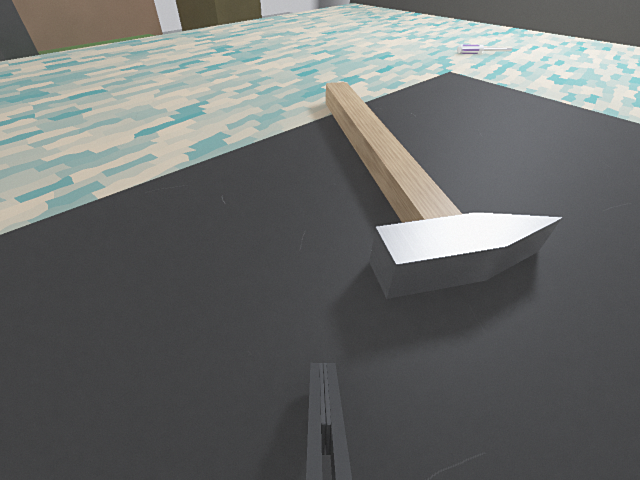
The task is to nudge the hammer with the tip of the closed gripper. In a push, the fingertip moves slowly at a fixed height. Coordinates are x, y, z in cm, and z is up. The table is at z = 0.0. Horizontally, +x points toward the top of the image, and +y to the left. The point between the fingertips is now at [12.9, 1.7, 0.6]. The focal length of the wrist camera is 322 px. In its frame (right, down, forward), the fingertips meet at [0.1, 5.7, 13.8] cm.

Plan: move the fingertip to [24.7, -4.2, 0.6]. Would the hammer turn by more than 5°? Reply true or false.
true

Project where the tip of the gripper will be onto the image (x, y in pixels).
[406, 208]

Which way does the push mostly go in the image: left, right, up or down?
up

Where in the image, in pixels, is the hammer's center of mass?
[437, 230]

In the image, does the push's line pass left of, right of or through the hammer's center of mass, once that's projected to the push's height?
Left of it
